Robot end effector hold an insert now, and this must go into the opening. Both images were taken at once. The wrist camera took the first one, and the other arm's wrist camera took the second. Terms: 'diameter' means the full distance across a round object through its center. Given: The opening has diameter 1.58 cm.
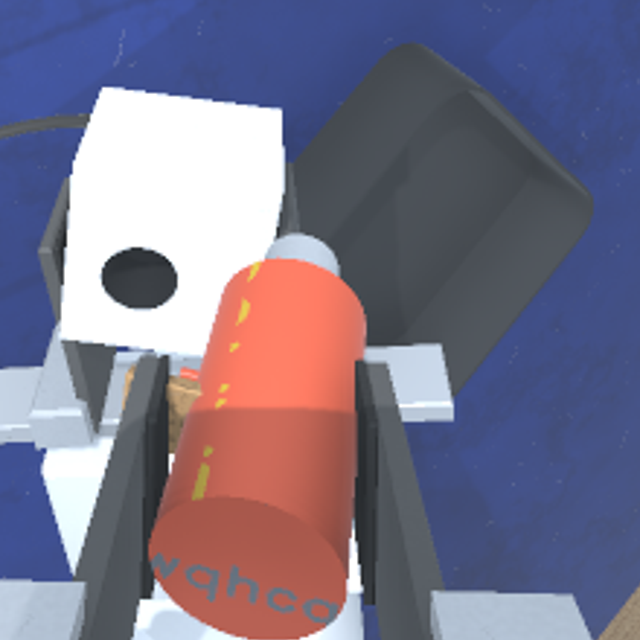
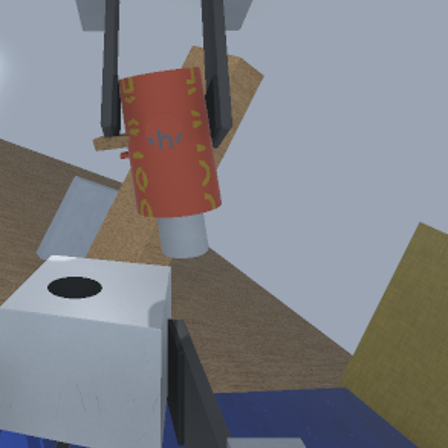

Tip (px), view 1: (301, 263)
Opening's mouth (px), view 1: (139, 279)
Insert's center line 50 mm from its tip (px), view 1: (253, 533)
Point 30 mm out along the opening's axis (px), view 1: (111, 411)
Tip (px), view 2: (185, 250)
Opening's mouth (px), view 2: (74, 287)
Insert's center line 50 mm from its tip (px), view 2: (160, 89)
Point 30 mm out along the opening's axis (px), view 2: (76, 181)
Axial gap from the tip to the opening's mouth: 8.2 mm
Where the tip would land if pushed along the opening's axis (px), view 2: (185, 277)
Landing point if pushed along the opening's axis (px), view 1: (300, 233)
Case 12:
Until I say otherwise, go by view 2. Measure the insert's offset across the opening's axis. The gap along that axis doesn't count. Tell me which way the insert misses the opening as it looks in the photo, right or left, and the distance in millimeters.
Right, 32.6 millimeters
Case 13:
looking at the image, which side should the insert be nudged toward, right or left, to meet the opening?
left
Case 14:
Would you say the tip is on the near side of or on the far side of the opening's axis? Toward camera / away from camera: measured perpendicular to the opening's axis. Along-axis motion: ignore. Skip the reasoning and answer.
Far side
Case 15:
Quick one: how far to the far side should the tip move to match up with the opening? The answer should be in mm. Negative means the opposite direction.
-11.6
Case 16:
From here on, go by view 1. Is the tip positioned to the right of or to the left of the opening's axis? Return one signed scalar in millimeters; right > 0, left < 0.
+31.4
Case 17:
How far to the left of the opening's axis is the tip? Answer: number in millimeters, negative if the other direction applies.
-31.4
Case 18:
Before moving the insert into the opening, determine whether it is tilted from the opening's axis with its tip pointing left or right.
Right
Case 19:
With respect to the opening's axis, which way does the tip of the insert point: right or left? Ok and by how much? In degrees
Right, 9°
